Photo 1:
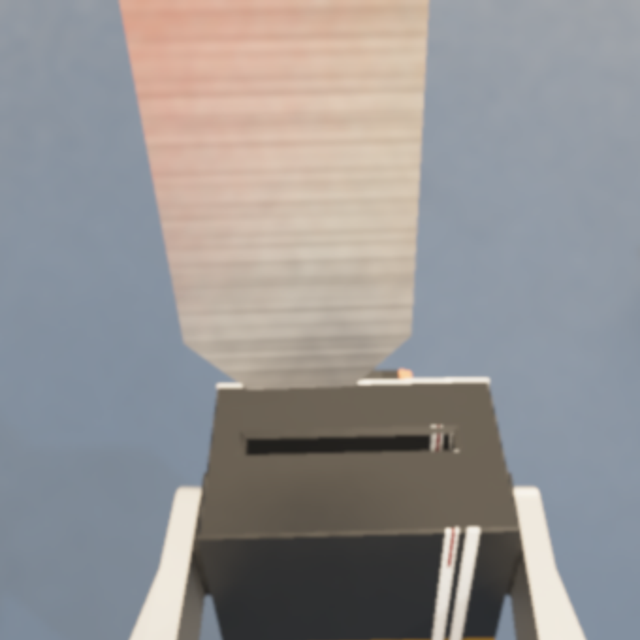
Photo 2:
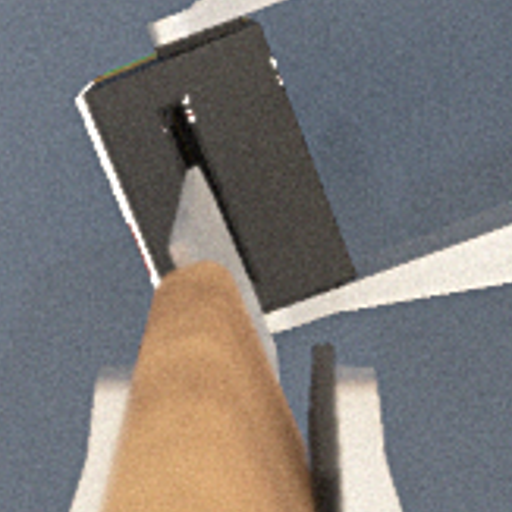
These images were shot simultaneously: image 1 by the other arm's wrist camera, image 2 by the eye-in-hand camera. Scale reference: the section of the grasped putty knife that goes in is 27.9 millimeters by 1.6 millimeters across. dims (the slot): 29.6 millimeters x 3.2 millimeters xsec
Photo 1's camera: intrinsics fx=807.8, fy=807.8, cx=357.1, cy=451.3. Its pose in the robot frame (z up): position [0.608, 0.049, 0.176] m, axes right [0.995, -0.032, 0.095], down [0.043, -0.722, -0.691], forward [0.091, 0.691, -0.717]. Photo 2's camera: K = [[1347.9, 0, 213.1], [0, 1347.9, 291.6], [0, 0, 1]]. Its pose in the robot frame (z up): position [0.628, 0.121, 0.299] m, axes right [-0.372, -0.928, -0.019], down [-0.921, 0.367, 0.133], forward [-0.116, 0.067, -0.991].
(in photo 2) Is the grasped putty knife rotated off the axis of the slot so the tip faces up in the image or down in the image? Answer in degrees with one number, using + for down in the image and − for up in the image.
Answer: -1
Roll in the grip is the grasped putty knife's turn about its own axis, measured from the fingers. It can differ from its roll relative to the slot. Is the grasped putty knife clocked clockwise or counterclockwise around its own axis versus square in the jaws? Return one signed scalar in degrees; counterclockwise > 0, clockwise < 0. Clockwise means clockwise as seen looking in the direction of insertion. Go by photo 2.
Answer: 23
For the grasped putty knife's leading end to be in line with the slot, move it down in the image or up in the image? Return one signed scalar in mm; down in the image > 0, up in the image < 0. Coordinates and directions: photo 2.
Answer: -5.5
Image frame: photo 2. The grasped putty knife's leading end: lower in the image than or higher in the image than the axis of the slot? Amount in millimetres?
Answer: Lower, 5.5 mm
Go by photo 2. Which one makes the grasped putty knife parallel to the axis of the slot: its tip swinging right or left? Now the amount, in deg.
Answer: Left, 2 deg
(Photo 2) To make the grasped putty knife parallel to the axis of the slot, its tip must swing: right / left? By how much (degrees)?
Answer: Left, 2 deg
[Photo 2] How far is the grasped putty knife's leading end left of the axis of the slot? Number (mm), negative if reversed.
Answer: -3.1
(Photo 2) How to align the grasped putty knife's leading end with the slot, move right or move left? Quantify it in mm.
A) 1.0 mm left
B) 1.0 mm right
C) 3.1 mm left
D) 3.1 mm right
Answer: C
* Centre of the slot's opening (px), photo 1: (350, 440)
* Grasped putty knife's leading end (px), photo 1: (301, 385)
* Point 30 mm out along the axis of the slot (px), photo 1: (347, 257)
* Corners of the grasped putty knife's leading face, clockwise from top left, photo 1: (248, 385), (354, 382), (354, 385), (247, 389)
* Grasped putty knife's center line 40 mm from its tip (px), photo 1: (280, 63)
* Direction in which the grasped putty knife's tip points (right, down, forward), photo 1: [0.00, 0.72, 0.70]
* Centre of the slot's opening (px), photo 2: (209, 199)
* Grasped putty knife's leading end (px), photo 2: (232, 248)
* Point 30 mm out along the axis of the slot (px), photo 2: (214, 234)
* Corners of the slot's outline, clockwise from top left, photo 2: (162, 112), (182, 104), (255, 283), (235, 291)
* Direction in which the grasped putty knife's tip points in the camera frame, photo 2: [0.02, -0.23, 0.97]
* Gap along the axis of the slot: 11.2 mm
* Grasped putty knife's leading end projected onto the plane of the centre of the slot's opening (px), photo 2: (229, 234)
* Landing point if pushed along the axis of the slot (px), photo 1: (305, 445)
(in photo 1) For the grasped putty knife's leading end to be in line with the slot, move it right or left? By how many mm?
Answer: Right, 6.3 mm
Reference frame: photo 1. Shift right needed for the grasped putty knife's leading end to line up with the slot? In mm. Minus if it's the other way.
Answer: 6.3
